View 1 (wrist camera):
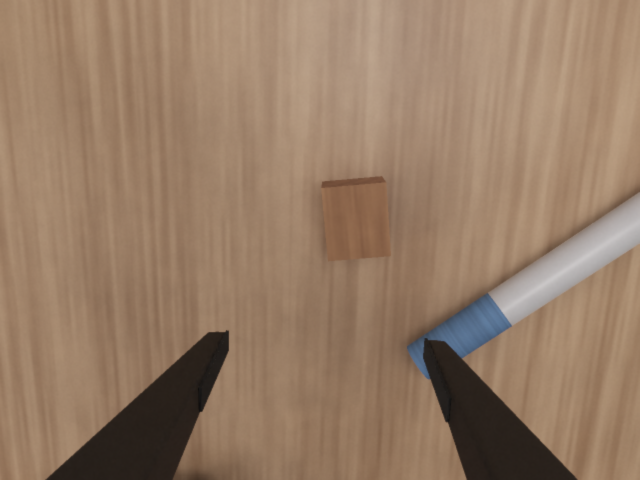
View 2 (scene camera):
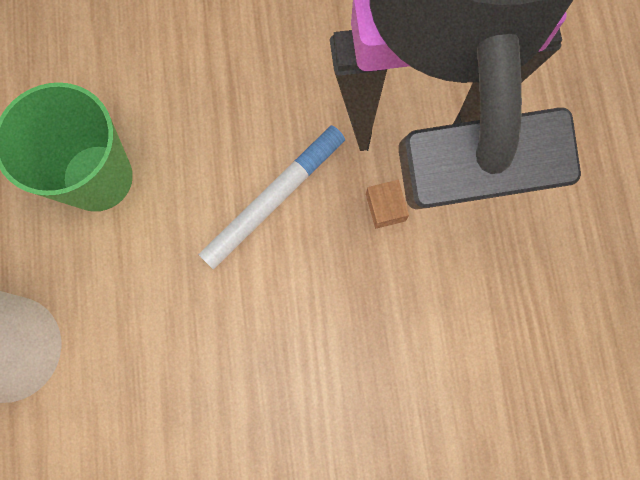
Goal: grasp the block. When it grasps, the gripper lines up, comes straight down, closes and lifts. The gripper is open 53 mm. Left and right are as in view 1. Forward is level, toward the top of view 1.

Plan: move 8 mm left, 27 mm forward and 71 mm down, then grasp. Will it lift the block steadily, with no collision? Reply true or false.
false
